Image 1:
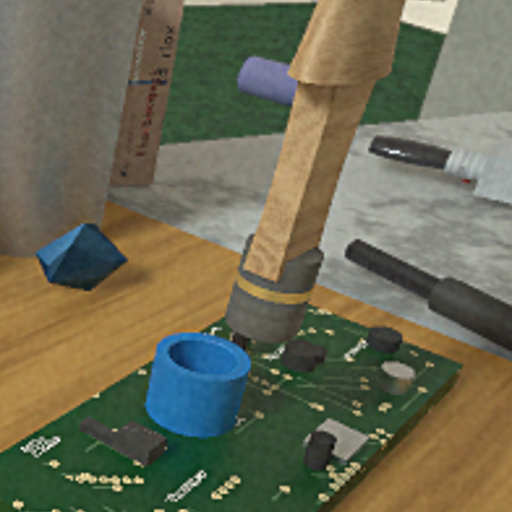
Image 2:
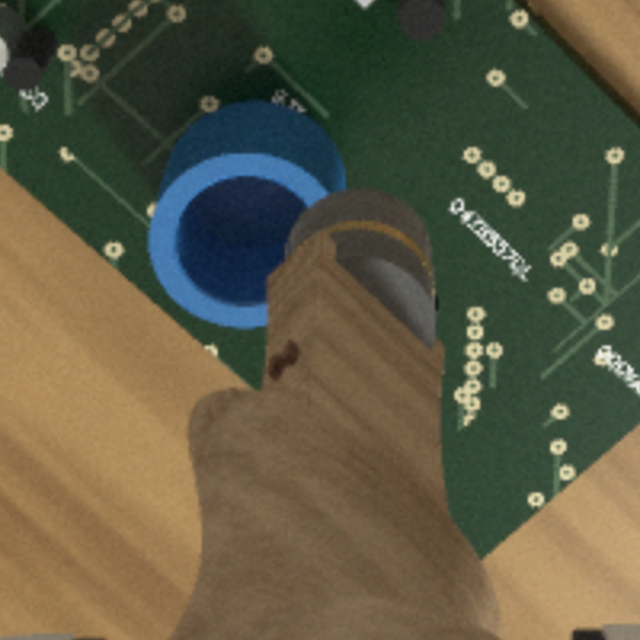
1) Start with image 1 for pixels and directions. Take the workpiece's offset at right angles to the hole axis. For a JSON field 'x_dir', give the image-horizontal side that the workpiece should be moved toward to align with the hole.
left
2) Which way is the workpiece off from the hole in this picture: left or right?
right
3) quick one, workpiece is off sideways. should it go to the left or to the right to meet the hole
to the left
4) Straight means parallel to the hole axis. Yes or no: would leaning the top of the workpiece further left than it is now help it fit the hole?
yes
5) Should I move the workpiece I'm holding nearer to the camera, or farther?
I should move it farther.
